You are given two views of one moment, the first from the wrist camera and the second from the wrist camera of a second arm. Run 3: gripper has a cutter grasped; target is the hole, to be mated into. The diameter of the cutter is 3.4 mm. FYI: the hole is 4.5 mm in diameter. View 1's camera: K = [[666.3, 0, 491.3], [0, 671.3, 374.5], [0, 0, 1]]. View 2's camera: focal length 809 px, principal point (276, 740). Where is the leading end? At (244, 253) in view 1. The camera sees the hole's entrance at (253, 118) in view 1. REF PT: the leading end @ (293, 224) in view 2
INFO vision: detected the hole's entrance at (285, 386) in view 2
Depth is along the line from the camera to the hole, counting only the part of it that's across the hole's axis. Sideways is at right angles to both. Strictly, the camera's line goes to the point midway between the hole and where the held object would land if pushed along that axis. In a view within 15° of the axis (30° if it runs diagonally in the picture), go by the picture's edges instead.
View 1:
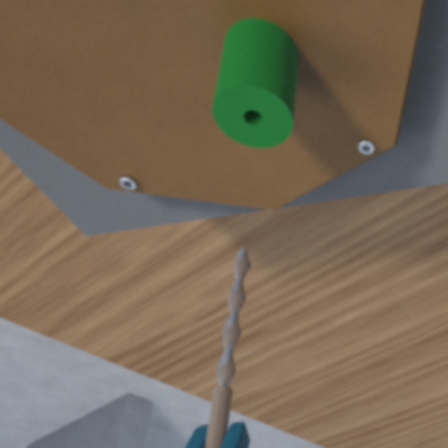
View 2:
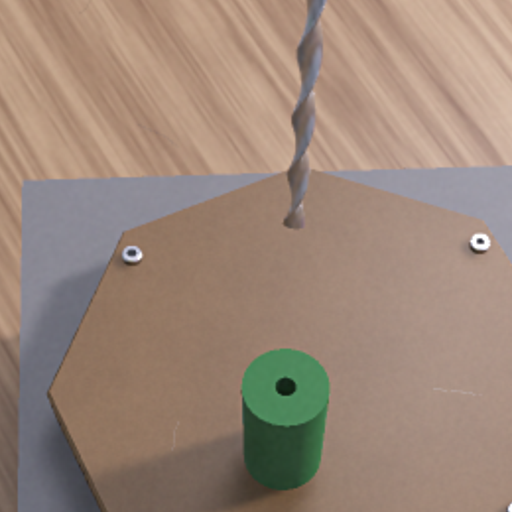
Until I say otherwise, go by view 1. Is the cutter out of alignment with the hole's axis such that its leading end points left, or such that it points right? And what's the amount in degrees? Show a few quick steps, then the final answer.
Leading end at (244, 253)
30 mm back along its center line: (225, 375)
If it were straight, that would be at (228, 378)
The difference has a component of 2.8 px left
At about 5.72 px/mm, that's 2.8 / 5.72 = 0.5 mm
Its back end leans asin(0.5 / 30) = 1° that way, so its leading end points right
So: Right, 1°
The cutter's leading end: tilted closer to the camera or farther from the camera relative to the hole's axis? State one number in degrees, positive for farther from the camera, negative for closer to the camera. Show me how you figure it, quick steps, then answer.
If it were straight, the cutter would be seen about 52° from end-on
It's seen about 50° from end-on
Its back end leans 52 - 50 = 2° closer to the camera, so its leading end points farther from the camera
So: 2
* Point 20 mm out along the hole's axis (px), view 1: (245, 179)
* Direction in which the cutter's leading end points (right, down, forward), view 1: [-0.08, -0.85, 0.52]
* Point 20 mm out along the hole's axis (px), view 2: (289, 315)
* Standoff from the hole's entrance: 41.2 mm
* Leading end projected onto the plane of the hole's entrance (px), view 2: (285, 394)
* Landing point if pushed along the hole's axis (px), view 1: (261, 117)
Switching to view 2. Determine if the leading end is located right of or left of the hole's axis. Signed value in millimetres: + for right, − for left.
0.0
